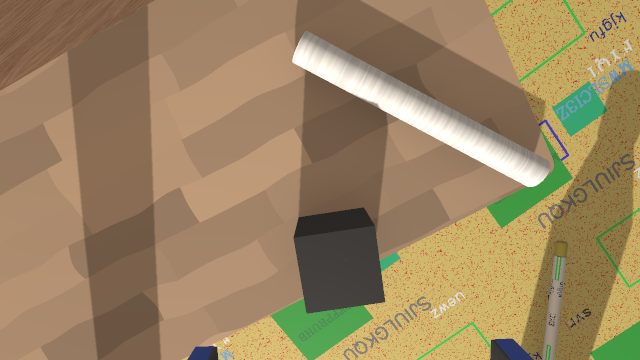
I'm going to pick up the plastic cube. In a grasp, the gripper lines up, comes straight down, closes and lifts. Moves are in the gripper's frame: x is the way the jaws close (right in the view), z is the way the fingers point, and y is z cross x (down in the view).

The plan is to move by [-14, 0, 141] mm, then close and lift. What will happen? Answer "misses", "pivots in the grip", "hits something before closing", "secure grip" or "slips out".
secure grip
